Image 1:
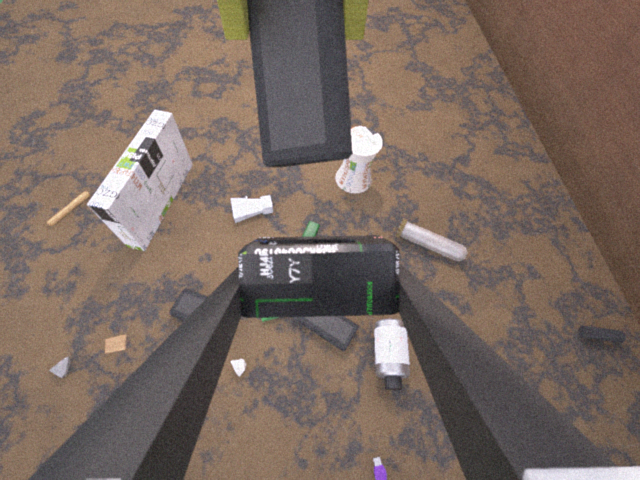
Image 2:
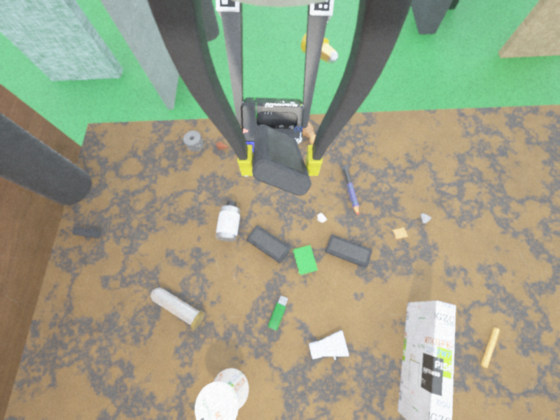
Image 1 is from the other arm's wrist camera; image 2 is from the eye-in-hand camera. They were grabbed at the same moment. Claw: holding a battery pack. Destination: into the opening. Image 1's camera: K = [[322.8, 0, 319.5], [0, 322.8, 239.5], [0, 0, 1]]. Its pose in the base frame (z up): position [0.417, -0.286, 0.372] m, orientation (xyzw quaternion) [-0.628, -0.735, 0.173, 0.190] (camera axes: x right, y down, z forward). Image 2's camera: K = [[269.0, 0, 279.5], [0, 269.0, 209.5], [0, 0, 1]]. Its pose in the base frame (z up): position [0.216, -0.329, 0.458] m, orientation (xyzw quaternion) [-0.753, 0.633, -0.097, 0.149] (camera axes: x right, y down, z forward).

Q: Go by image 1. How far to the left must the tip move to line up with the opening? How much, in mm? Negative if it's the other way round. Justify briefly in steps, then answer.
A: Tip at (306, 162), opening at (307, 241)
Gap along the axis ≈ 28.1 mm
Pushed straight in, it lands at (308, 239)
Its miss has a component of 1.1 px to the right
Scale that way ≈ 2.74 px/mm
Offset = 1.1 / 2.74 = 0.4 mm
=> 0.4
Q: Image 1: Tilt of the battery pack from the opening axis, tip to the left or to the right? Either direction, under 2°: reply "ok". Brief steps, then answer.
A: Tip at (306, 162)
50 mm back along its center line: (294, 13)
If it were straight, that would be at (303, 15)
The difference has a component of 8.9 px to the left
At about 2.91 px/mm, that's 8.9 / 2.91 = 3.1 mm
Its tail end leans asin(3.1 / 50) = 4° that way, so its tip points to the right
=> Right
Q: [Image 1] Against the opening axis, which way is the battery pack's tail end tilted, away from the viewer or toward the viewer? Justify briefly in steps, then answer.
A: If it were straight, the battery pack would be seen about 97° from end-on
It's seen about 96° from end-on
Its tail end leans 97 - 96 = 1° toward the viewer, so its tip points away from the viewer
=> Toward
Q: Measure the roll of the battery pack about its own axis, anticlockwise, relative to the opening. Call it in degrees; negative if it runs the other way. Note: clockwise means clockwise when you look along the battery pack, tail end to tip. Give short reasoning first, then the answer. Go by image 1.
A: Across its tip, its midline runs from (270, 167) to (347, 157)
Matched to the opening, that would run from (264, 166) to (349, 159)
So it's rolled about 23° clockwise
=> -23
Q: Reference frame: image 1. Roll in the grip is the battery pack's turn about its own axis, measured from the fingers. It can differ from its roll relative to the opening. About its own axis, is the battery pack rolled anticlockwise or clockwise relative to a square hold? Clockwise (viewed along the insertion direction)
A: Clockwise
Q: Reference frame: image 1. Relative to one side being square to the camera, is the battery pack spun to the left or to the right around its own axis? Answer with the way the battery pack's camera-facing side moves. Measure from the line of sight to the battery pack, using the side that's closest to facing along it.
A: Left
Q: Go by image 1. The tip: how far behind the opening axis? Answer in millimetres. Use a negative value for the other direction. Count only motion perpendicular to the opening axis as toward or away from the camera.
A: 5.7
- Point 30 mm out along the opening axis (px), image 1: (305, 155)
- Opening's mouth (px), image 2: (276, 120)
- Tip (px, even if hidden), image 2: (276, 138)
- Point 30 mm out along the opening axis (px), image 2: (276, 132)
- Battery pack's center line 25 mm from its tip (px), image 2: (277, 149)
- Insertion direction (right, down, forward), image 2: [0.00, -0.56, 0.83]
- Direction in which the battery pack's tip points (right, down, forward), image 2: [-0.06, -0.53, 0.84]
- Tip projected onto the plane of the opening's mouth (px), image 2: (276, 127)
